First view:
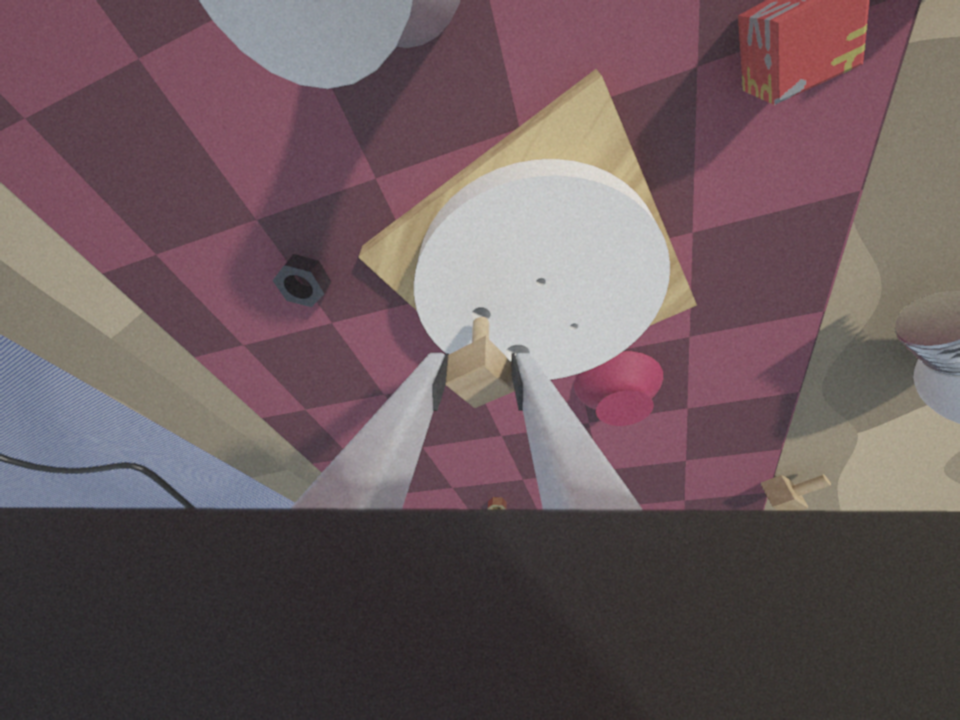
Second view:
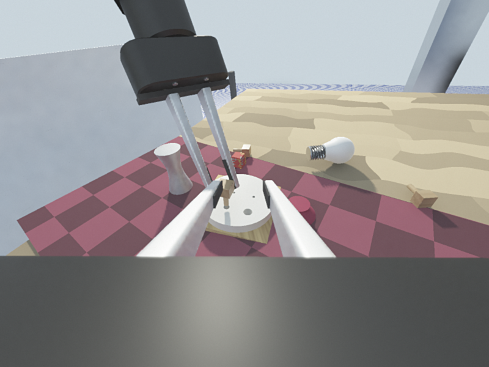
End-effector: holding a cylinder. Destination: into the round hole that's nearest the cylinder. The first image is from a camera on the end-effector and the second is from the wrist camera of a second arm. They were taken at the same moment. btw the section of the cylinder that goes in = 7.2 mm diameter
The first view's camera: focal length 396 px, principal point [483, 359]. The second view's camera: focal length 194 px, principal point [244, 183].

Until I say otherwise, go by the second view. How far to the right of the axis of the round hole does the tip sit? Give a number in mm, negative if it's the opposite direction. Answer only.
0
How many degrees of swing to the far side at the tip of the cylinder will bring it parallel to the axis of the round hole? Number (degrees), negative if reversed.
0
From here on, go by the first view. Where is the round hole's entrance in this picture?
[481, 314]
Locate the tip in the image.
[480, 323]
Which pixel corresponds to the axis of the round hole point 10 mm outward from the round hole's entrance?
[480, 330]
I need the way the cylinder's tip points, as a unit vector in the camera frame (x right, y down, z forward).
[0.01, -0.73, 0.68]
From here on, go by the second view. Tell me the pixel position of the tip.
[226, 204]
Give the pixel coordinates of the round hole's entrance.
[226, 207]
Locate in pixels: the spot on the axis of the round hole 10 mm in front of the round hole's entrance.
[226, 201]
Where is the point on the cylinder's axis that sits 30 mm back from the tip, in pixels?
[224, 186]
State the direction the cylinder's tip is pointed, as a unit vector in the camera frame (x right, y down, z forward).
[0.00, 0.76, 0.64]
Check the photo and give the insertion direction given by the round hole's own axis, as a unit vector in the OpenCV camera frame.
[0.00, 0.76, 0.64]
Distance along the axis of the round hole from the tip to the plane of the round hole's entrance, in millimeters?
6 mm
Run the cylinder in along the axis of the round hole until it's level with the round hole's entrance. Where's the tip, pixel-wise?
[226, 207]
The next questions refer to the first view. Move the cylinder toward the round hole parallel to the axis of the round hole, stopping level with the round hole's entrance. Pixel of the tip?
[481, 314]
